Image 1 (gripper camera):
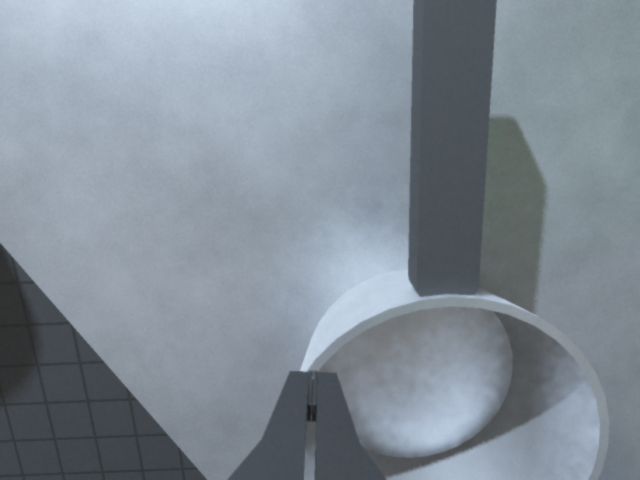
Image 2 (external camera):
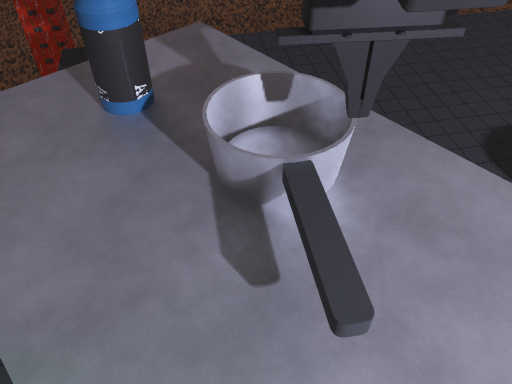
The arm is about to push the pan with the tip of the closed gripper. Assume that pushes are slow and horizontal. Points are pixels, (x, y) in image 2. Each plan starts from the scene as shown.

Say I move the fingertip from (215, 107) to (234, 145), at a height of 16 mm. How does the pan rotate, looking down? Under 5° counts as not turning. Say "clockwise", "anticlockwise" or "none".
anticlockwise

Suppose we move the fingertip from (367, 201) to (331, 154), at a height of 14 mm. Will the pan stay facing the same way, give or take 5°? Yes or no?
No

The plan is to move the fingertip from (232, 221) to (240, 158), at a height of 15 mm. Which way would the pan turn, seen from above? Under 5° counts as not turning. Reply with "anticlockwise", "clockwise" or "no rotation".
clockwise

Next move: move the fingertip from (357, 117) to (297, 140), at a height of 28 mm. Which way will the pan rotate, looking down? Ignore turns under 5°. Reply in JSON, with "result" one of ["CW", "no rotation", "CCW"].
{"result": "no rotation"}

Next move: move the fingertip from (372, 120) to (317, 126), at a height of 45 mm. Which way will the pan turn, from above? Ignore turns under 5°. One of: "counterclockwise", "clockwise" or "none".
none
